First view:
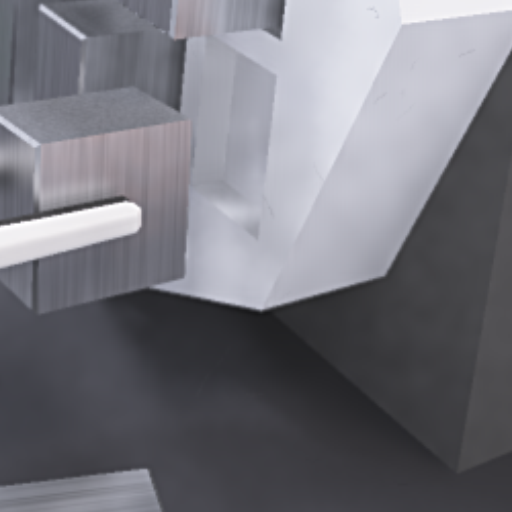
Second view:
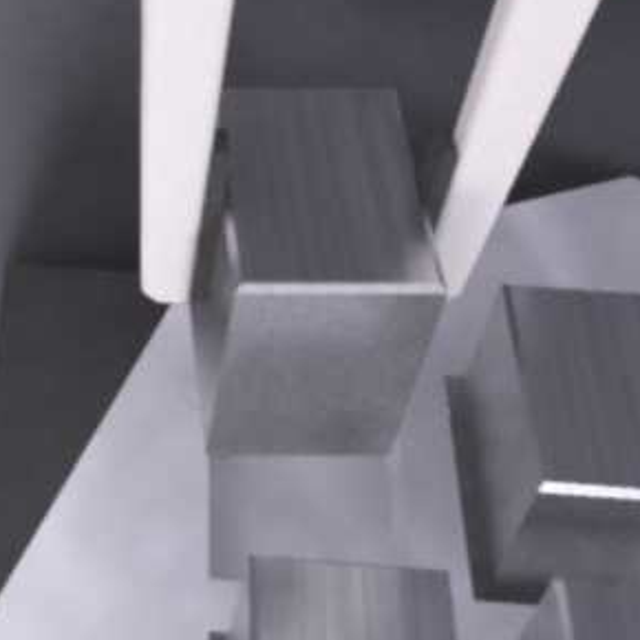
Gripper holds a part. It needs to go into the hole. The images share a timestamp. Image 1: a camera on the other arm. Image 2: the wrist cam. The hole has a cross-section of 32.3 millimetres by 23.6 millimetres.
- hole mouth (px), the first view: (231, 134)
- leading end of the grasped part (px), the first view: (162, 179)
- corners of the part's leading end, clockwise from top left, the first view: (138, 90), (193, 121), (186, 272), (133, 233)
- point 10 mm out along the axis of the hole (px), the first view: (185, 142)
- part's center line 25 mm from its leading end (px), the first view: (28, 205)
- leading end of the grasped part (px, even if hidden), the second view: (280, 355)
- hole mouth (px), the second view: (305, 469)
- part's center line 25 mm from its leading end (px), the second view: (315, 204)
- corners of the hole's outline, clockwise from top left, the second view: (208, 358), (392, 371), (415, 596), (208, 579)
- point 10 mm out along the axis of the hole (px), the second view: (318, 422)
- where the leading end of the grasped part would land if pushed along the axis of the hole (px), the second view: (260, 441)
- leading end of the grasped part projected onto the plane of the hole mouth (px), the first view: (245, 163)
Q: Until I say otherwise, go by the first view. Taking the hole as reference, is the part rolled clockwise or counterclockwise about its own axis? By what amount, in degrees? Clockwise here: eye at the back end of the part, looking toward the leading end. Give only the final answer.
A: counterclockwise, 5°
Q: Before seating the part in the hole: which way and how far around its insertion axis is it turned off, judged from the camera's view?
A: counterclockwise 5°
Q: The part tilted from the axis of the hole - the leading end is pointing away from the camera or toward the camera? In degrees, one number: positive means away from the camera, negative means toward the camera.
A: 0
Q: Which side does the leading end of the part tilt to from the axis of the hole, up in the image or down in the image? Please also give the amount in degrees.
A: 0°
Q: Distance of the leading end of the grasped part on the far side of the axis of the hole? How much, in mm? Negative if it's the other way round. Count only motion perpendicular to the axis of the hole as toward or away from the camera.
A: -3.1
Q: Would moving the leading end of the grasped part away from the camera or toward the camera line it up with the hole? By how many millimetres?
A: away, 3.1 mm
